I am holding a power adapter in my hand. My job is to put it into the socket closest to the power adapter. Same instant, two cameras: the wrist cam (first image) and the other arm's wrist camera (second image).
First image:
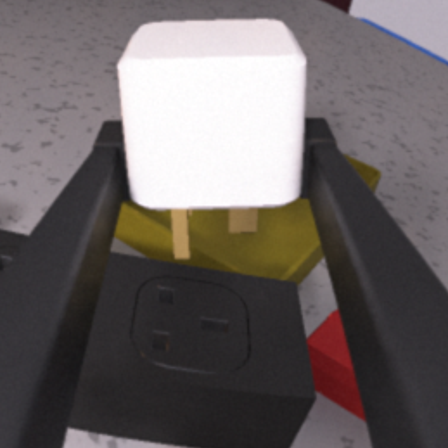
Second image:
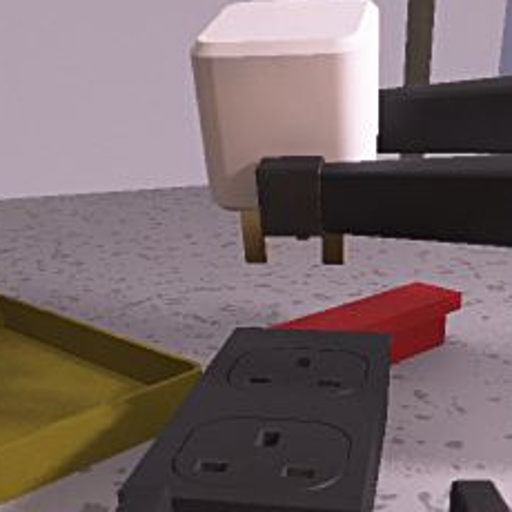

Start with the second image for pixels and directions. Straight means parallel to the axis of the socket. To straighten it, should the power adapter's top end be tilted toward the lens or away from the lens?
Away from the lens, 13 degrees.

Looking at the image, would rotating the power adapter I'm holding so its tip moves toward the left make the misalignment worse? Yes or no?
No
